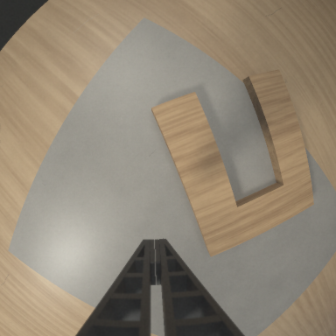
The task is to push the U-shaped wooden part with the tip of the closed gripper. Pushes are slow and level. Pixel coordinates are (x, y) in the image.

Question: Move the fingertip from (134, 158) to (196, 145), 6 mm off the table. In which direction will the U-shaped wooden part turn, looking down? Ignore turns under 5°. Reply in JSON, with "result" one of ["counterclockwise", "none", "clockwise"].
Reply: {"result": "clockwise"}
